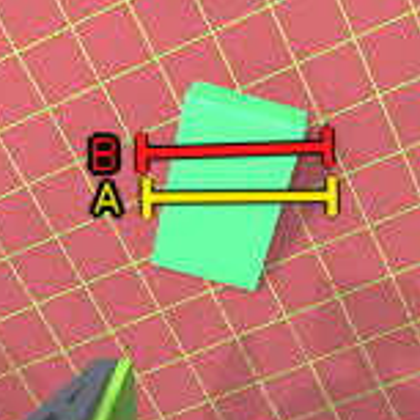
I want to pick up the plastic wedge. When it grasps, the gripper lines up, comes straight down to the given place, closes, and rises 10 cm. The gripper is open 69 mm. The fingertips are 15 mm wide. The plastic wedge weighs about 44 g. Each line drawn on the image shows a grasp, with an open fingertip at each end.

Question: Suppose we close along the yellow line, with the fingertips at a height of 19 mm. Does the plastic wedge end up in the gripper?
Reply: No
